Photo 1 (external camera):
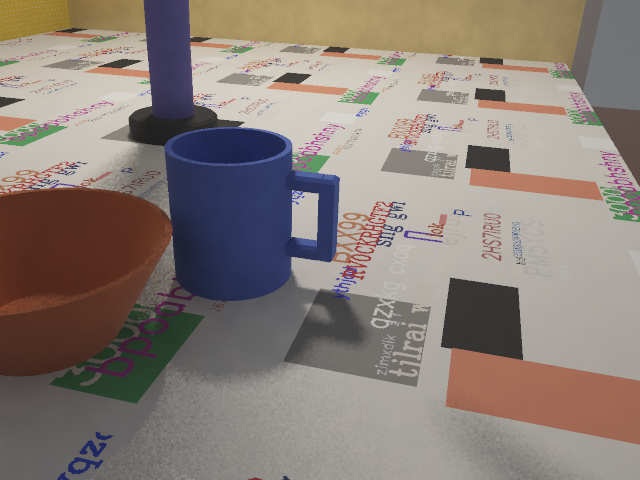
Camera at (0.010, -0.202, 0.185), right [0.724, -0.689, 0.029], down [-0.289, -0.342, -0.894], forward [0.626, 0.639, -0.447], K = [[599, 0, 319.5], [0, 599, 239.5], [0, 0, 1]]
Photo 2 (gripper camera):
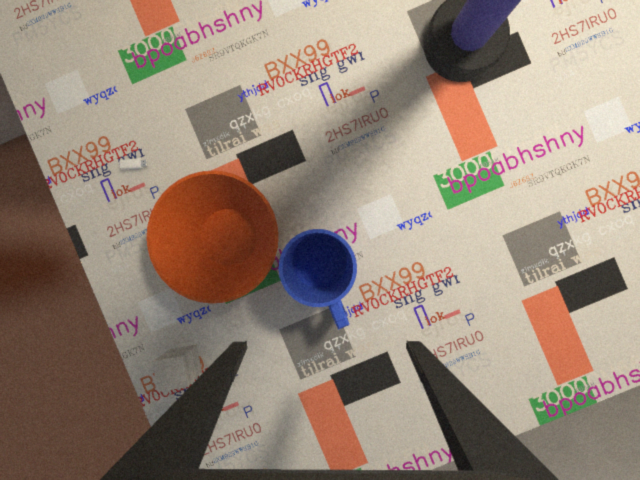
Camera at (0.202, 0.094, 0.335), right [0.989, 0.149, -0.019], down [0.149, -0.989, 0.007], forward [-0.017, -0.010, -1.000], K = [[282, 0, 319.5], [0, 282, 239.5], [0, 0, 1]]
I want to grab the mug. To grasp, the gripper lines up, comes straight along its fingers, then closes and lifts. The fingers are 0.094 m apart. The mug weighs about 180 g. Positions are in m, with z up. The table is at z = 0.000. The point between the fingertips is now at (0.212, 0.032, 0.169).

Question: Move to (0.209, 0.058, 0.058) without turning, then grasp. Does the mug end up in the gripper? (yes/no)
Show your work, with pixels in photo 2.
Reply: Open fingertips: (278, 275) and (374, 275)
Their height above the table: 0.058 m
Way in: clear.
The fingers overlap it by 0.024 m from their tips.
Width at the pads: 0.068 m
Once gripped, the pads press on it about 20° from head-on.
Weight: about 180 g
Center of mass: (321, 268)
The pads can hold that.
Answer: yes
